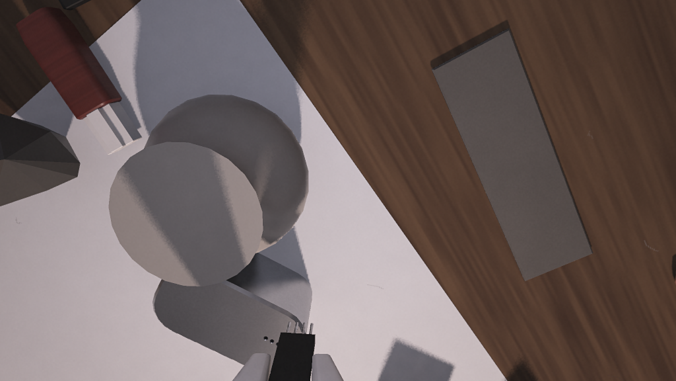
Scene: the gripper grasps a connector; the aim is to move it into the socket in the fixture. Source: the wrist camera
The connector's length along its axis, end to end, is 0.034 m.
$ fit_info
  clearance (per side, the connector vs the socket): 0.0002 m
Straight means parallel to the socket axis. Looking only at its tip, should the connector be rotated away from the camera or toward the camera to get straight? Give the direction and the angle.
Away from the camera, 2°
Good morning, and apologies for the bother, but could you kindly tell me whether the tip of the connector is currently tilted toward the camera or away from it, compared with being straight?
Toward
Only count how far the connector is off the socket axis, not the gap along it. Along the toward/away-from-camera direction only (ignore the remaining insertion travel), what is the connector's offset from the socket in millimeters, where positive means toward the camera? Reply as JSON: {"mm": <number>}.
{"mm": 15.9}
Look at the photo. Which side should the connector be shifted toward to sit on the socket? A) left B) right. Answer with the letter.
A
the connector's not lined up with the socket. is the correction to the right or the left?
to the left
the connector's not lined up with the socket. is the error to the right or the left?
to the right
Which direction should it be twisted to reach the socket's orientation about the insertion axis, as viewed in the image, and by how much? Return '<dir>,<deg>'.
clockwise,27
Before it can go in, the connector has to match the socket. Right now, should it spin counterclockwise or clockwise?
clockwise
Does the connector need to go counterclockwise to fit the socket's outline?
No
